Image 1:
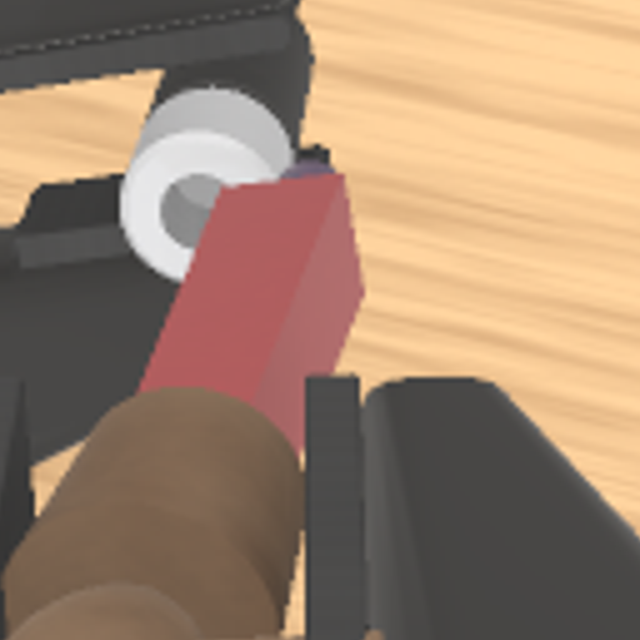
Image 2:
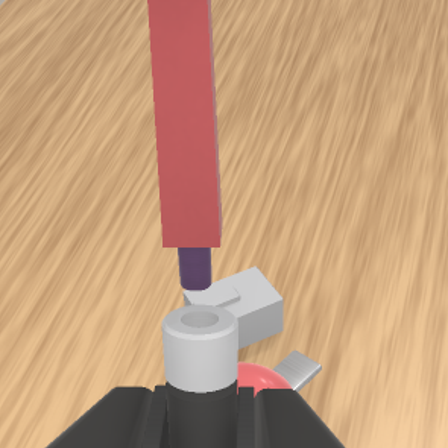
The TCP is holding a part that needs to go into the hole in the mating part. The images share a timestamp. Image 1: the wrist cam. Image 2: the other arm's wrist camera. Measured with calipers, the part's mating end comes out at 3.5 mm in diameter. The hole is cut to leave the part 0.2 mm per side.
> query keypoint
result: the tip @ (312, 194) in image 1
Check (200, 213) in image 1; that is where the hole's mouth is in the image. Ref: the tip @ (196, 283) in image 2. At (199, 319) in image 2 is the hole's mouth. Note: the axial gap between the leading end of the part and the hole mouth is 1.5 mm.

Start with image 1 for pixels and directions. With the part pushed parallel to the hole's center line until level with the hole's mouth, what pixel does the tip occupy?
(314, 182)
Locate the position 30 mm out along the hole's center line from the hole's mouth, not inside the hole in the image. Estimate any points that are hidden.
(116, 518)
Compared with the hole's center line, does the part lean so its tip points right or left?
right
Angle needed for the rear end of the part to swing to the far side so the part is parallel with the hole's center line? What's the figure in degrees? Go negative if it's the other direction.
-1.2
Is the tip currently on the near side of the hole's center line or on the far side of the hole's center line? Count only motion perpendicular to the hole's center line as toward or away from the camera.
near side
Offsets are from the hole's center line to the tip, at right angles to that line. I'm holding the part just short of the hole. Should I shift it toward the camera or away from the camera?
I should shift it away from the camera.
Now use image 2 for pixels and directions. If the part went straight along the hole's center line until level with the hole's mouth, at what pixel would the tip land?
(196, 296)
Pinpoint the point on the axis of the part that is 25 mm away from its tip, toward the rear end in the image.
(181, 21)
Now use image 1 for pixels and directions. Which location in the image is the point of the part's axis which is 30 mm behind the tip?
(188, 501)
